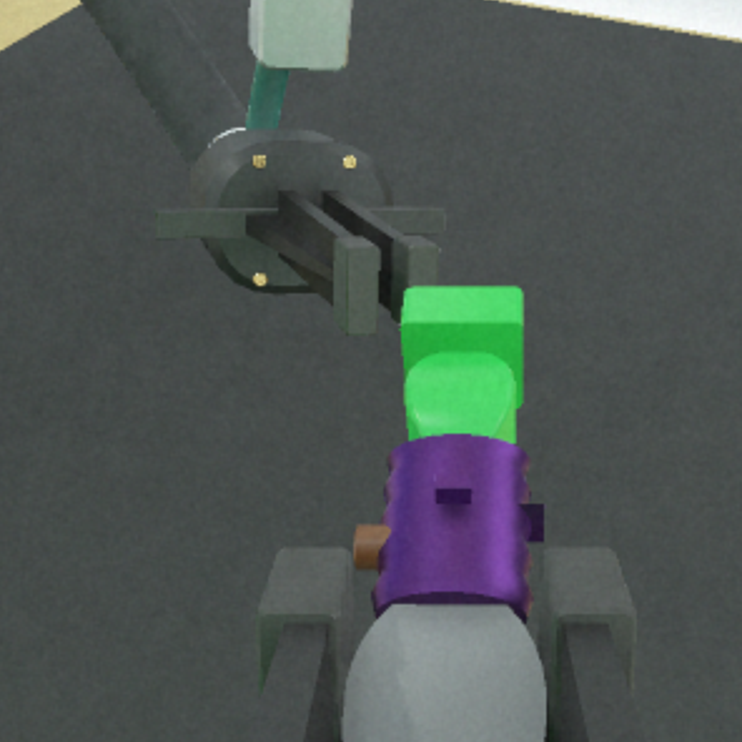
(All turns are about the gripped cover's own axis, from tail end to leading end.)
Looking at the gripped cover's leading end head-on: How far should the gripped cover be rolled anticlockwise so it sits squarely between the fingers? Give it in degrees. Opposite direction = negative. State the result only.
+3
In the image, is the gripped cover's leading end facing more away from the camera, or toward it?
away
